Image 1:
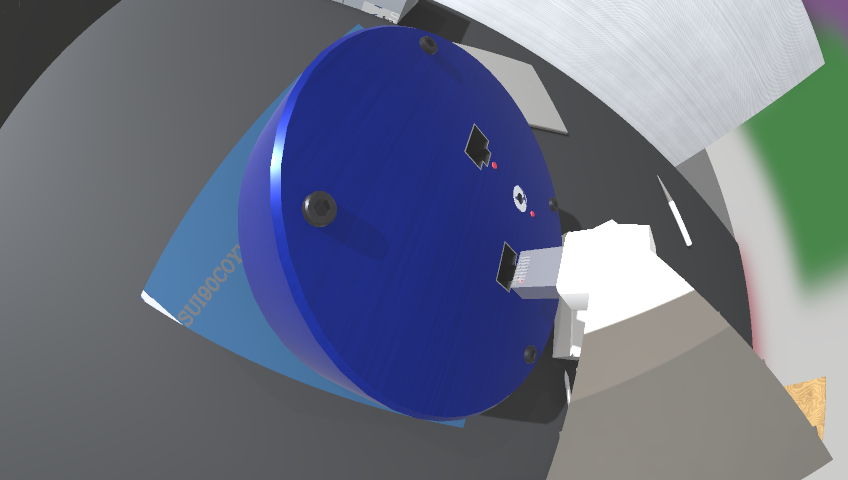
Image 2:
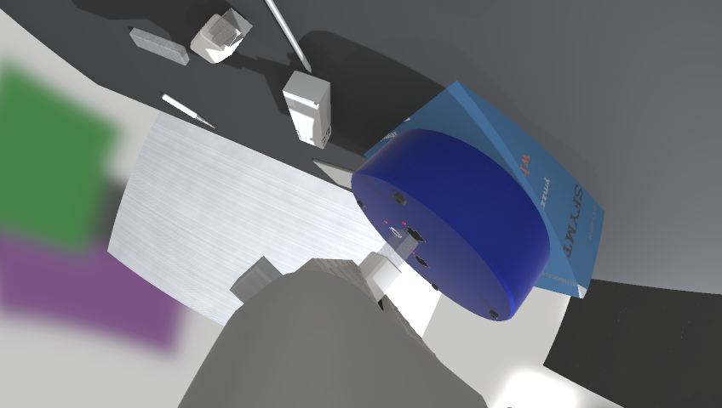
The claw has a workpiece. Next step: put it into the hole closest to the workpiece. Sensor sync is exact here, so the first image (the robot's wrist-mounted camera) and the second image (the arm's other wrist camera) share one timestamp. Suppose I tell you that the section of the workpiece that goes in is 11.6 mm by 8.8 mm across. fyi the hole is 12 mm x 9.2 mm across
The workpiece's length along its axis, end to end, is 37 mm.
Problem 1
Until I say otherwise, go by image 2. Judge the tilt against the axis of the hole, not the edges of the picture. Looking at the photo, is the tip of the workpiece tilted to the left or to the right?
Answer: To the left.
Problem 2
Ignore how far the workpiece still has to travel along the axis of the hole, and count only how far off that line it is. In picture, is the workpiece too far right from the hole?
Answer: No
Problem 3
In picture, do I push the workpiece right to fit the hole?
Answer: Yes
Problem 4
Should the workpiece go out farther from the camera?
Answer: Yes
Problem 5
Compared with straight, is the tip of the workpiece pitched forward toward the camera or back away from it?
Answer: The tip is pitched back away from the camera.
